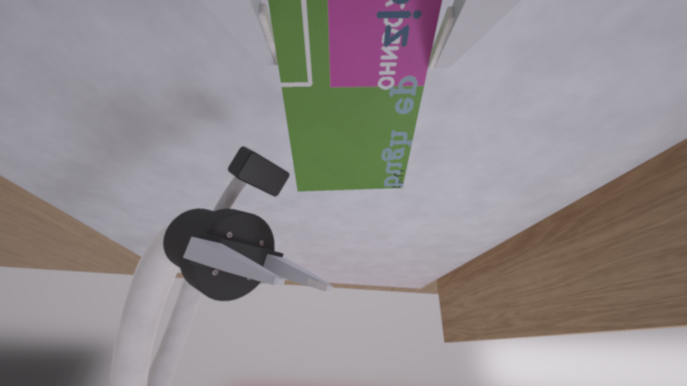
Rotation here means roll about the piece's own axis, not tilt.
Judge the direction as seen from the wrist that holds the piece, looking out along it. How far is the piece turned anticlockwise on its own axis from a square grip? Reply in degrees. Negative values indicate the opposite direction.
5
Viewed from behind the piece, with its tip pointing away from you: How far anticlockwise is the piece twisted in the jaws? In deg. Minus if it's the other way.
5
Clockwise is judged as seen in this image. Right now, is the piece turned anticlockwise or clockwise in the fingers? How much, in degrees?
5° anticlockwise
